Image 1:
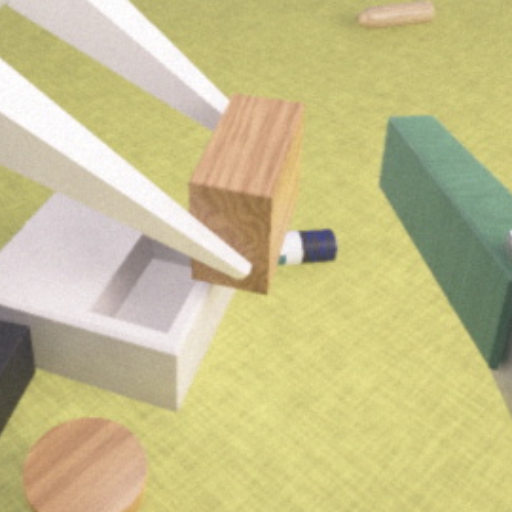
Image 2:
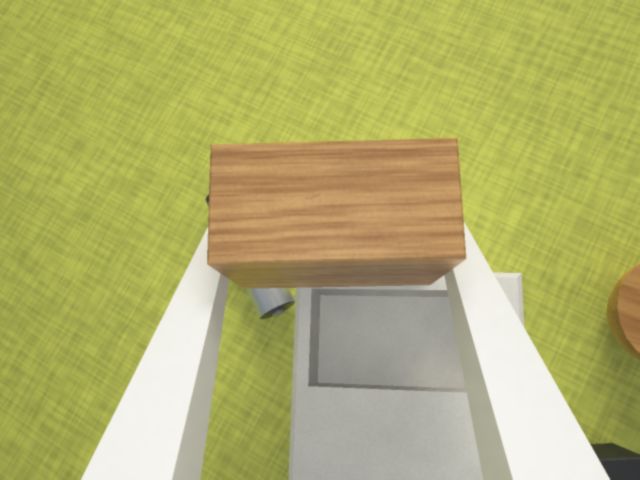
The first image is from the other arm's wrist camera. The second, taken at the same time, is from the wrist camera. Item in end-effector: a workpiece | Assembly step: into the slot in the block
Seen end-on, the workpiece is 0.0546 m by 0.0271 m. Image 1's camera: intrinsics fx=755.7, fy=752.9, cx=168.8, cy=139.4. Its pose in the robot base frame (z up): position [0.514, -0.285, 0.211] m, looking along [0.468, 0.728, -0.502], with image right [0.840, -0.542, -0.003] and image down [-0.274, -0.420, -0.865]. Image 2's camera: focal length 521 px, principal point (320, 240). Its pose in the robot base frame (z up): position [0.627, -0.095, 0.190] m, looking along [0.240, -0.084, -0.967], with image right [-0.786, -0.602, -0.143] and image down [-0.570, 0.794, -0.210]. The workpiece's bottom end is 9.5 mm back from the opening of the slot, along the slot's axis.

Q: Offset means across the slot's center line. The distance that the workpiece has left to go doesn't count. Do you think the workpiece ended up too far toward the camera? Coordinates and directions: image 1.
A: No

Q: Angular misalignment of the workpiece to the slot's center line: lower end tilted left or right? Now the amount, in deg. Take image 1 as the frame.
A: right, 2°

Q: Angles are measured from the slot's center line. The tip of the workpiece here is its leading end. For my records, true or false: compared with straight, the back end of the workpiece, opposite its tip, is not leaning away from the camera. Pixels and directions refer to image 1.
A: True

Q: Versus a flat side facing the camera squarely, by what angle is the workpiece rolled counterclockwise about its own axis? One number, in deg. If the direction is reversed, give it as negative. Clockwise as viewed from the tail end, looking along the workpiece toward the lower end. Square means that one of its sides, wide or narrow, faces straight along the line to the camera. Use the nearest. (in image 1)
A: -13

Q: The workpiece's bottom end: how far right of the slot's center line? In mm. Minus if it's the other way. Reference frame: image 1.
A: 32.6

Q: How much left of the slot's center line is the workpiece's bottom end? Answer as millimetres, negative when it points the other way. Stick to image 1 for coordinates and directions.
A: -32.6

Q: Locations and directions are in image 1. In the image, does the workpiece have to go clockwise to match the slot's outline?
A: Yes.

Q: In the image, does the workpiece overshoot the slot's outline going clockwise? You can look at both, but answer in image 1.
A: No.
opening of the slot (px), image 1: (159, 271)
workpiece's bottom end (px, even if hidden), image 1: (248, 236)
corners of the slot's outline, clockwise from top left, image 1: (151, 220), (221, 236), (167, 334), (88, 311)
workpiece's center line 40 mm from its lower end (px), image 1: (250, 150)
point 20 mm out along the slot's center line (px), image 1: (158, 227)
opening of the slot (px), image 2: (403, 338)
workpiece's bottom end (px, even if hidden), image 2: (335, 242)
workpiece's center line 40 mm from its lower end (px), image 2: (334, 205)
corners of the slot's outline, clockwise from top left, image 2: (311, 288), (501, 290), (505, 394), (308, 386)
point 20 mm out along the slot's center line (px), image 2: (404, 336)
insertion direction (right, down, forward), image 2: [0.14, 0.21, 0.97]
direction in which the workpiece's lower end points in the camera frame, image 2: [0.03, 0.21, 0.98]
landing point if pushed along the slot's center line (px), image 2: (338, 248)
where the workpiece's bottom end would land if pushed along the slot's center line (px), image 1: (246, 256)

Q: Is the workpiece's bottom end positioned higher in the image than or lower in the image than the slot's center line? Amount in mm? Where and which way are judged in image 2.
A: higher, 28.3 mm

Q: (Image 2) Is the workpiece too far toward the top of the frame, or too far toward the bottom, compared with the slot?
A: Too far toward the top

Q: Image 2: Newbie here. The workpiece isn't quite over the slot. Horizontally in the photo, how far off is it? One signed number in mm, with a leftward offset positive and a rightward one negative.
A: +19.4 mm

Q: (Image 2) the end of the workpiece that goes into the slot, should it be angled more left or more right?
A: right

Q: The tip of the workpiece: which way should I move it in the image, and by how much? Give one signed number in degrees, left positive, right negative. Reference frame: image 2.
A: -6°
